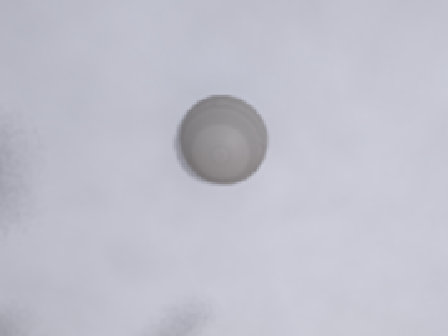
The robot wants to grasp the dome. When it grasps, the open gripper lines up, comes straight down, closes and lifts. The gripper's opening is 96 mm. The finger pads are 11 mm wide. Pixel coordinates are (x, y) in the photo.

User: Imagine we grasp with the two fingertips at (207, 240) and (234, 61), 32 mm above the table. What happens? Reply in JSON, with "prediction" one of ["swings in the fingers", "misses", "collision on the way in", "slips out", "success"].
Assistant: {"prediction": "misses"}
